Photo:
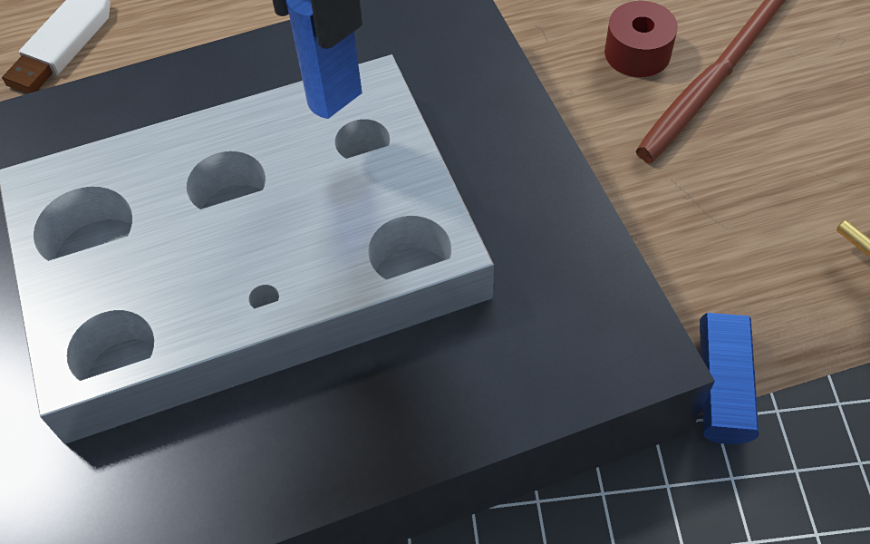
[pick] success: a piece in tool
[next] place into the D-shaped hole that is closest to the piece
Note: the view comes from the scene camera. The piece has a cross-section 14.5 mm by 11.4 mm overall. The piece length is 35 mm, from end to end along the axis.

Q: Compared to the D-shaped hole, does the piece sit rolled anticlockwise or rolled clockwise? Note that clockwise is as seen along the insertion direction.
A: Anticlockwise

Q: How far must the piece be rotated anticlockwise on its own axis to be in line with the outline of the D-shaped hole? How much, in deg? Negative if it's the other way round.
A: -25

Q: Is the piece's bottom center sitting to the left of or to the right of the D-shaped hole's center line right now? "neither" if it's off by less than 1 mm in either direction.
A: Left

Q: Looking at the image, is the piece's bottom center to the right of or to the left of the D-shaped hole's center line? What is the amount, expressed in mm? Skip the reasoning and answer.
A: 5.5 mm left

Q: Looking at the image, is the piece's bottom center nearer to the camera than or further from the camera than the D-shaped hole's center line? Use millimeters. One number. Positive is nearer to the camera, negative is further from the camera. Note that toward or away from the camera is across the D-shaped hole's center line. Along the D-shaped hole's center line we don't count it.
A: 1.1

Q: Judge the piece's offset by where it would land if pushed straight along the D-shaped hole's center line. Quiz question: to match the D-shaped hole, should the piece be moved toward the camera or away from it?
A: Away from it

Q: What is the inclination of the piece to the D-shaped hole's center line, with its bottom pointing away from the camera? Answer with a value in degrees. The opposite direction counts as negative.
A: 0
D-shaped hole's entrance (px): (362, 140)
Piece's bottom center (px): (334, 97)
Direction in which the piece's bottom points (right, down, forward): [0.03, 0.53, 0.85]
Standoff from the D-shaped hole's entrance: 19.8 mm
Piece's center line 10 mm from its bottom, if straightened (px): (330, 70)
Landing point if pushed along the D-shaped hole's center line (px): (342, 146)
